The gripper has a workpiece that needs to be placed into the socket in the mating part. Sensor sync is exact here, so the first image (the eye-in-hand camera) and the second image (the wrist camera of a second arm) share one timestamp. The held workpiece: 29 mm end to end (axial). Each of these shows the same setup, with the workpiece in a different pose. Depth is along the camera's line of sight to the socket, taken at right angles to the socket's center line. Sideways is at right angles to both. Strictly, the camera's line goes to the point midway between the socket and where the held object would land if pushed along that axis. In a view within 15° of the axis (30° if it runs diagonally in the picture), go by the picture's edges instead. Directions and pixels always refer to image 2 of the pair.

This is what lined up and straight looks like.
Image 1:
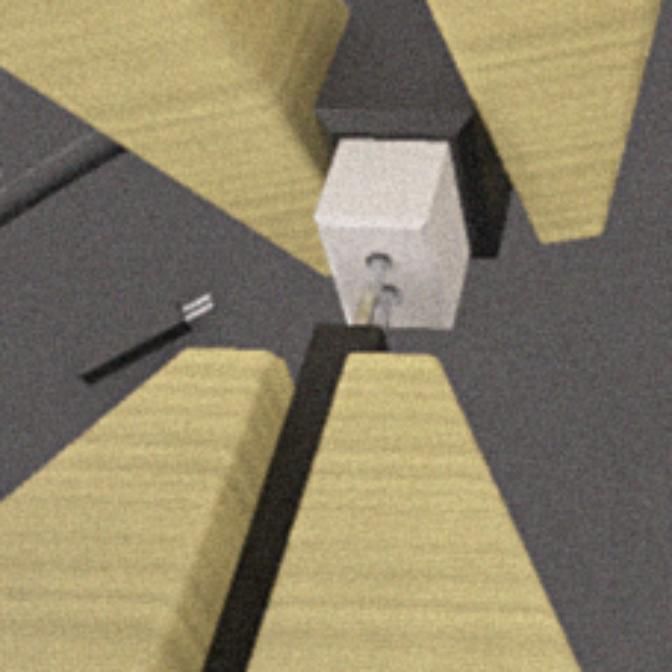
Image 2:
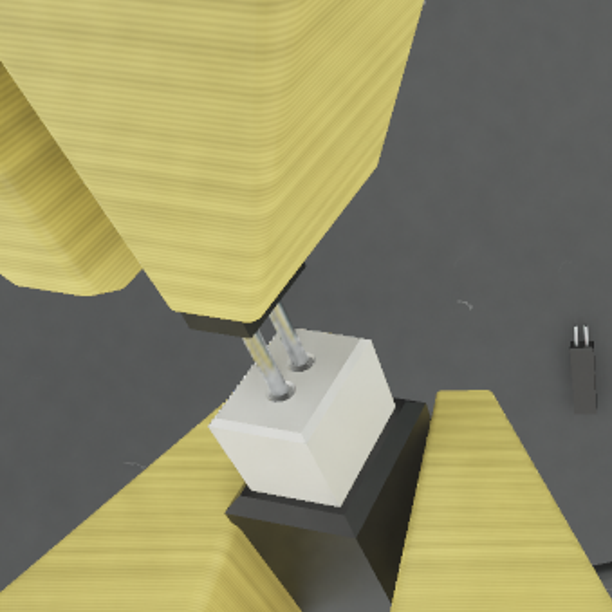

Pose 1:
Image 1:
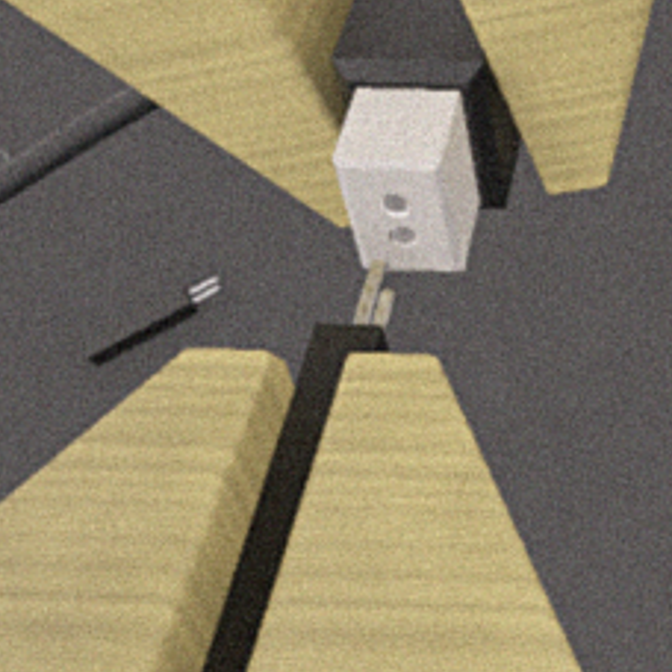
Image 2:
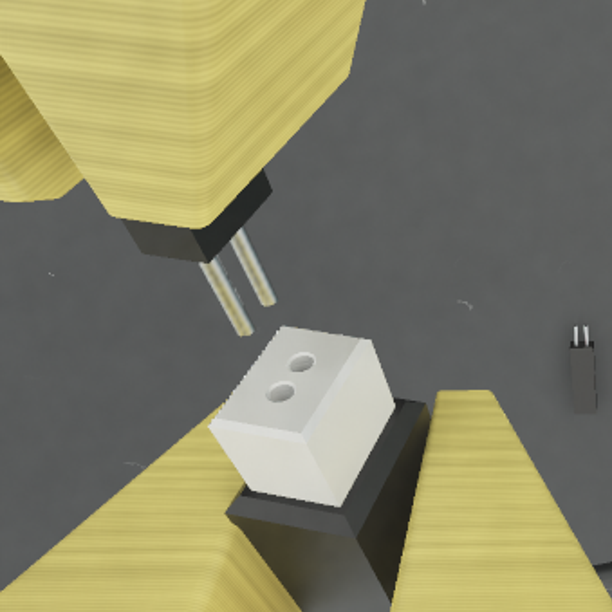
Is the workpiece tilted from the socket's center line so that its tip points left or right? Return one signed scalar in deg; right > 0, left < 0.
0
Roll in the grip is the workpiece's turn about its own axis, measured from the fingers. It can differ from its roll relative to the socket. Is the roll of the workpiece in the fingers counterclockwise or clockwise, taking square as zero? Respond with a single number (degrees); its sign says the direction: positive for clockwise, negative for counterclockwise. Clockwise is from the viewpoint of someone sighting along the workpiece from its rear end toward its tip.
0
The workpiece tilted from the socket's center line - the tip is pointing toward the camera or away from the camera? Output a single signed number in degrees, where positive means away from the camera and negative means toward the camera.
0
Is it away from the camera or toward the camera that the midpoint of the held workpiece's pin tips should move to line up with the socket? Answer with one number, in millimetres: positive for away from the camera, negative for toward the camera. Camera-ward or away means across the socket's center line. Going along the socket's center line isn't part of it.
-0.1
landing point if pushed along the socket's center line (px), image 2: (289, 376)
